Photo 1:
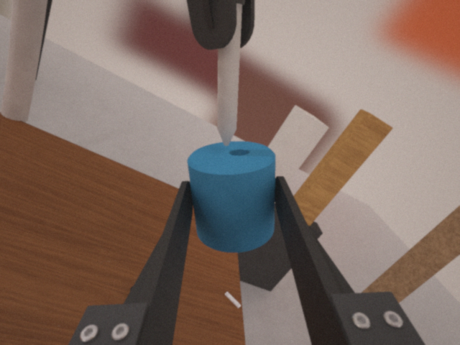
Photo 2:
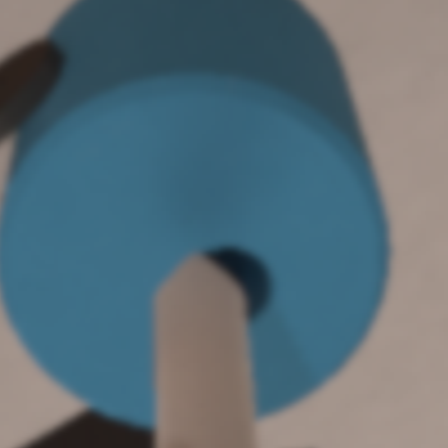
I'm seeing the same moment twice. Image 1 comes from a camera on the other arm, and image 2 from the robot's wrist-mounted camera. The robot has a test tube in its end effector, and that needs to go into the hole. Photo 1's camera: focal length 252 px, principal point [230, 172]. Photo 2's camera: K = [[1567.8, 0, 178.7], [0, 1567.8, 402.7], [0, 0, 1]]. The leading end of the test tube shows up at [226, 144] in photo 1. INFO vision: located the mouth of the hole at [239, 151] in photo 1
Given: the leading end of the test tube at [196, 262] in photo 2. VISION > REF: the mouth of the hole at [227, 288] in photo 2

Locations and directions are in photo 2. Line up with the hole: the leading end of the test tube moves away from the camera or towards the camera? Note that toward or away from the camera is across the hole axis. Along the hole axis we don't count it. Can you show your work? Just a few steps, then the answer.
Photo 2: tip at [196, 262], hole at [227, 288]
Photo 1: tip at [226, 144], hole at [239, 151]
Let g be the gap along the axis, d the offset away from photo 2's camera, and s the offset to the right in photo 2
s ≈ -3.8 mm
In photo 2 it looks -3.5 mm out along the axis: 0.46 g + 0.89 d + 0.02 s = -3.5
In photo 1 it looks 4.5 mm out along the axis: 0.94 g - 0.18 d + 0.28 s = 4.5
Solving: g = 4.7 mm, d = -6.3 mm
Final answer: Away

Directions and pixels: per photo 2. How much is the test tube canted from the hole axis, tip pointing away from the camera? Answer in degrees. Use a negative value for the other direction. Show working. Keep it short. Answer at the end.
Tip at [196, 262]
30 mm back along its center line: [205, 409]
If it were straight, that would be at [201, 386]
The difference has a component of 23.9 px away from the camera
At about 7.8 px/mm, that's 23.9 / 7.8 = 3.1 mm
Its rear end leans asin(3.1 / 30) = 6° that way, so its tip points towards the camera
Final answer: -6

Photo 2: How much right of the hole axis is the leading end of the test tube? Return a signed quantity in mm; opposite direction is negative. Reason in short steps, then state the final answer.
Tip at [196, 262], hole at [227, 288]
Gap along the axis ≈ 4.7 mm
Pushed straight in, it lands at [195, 246]
Its miss has a component of 29.3 px left
Scale that way ≈ 7.78 px/mm
Offset = 29.3 / 7.78 = 3.8 mm
Final answer: -3.8
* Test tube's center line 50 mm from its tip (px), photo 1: [229, 50]
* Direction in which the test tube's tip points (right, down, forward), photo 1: [-0.03, 0.89, 0.46]
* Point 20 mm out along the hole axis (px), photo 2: [233, 366]
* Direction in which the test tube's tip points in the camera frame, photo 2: [-0.03, -0.61, 0.79]
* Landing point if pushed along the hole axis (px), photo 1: [226, 152]
